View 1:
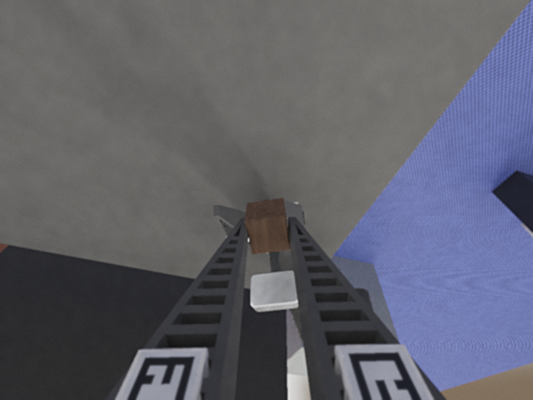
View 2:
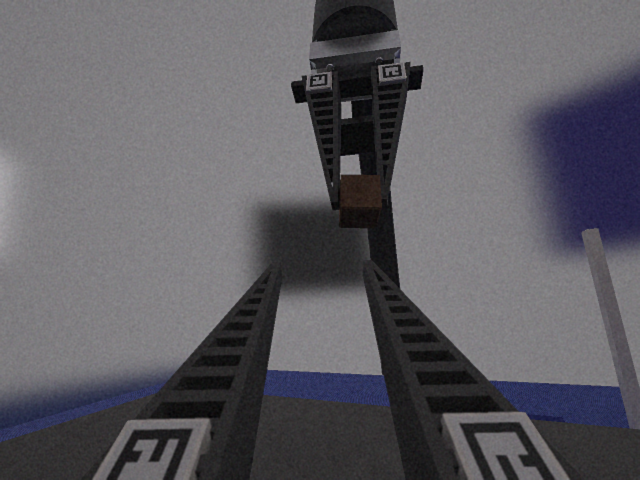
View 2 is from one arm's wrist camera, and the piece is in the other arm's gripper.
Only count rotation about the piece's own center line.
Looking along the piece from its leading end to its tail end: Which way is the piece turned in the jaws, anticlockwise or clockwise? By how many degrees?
8 degrees clockwise
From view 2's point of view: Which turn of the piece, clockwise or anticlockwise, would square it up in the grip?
Anticlockwise
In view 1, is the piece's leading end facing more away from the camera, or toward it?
Away
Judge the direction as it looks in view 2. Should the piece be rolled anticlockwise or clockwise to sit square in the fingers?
Anticlockwise
